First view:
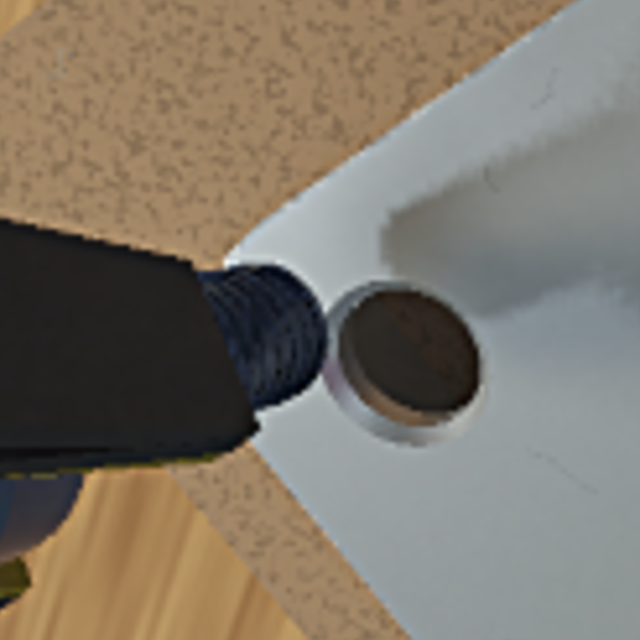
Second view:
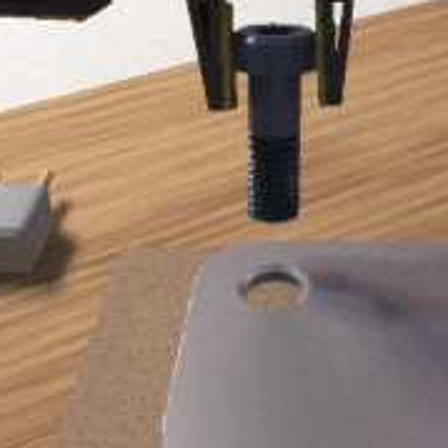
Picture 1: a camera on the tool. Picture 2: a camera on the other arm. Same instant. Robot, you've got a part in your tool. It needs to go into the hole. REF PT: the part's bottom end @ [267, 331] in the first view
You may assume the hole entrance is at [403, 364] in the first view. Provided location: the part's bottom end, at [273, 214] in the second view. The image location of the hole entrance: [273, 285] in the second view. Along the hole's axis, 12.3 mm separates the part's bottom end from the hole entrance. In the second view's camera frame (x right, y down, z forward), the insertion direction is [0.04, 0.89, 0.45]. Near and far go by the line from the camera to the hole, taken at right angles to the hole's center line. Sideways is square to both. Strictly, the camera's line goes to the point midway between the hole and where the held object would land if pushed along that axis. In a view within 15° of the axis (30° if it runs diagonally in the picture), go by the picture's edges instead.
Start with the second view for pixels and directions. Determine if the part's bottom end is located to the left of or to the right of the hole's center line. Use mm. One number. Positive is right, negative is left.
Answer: 0.8

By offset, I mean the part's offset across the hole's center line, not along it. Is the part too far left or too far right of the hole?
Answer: right

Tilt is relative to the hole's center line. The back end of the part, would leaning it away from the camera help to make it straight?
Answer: No

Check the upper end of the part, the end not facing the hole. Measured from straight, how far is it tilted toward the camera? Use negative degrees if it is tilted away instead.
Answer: -13°
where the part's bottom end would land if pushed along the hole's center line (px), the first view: [332, 277]
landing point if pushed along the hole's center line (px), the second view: [275, 258]
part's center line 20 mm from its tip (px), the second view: [274, 129]
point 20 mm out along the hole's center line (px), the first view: [304, 466]

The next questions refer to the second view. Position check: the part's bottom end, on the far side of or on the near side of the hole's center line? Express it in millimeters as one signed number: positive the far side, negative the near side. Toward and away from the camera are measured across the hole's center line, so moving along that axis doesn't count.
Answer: 9.6

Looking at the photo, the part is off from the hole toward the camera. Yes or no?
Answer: No

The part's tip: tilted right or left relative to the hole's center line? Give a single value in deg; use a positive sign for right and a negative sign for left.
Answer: -3
